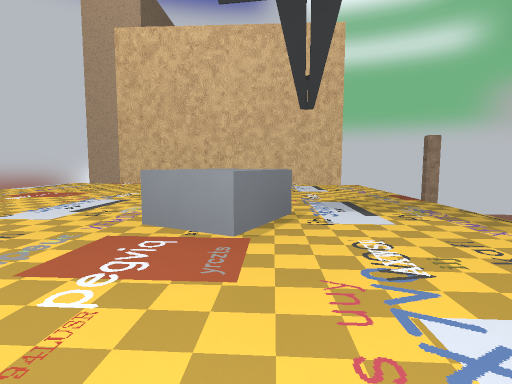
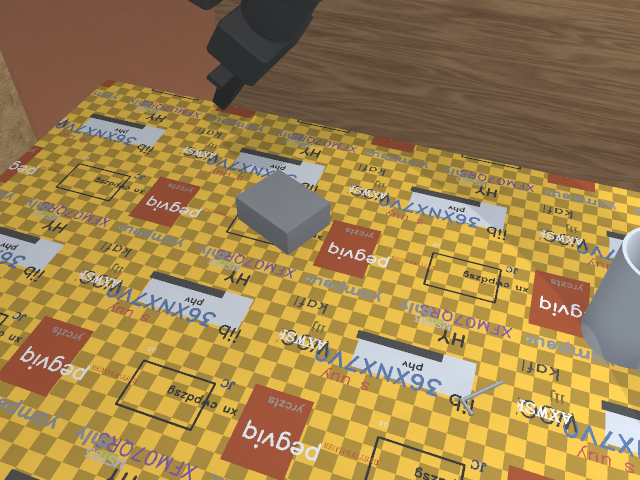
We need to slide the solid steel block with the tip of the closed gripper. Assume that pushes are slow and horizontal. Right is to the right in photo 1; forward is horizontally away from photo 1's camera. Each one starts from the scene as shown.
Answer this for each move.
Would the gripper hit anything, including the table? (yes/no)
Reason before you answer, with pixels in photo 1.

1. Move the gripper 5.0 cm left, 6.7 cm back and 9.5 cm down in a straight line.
Path of the gripper's tip: (307, 107) to (250, 226)
Height above the table: 8.6 cm to -0.9 cm
After 8.3 cm, a finger hits the solid steel block at (258, 168).
Answer: yes

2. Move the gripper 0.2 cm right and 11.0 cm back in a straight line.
Path of the gripper's tip: (307, 107) to (347, 65)
Height above the table: 8.6 cm to 8.6 cm
Nothing is in the way.
Answer: no
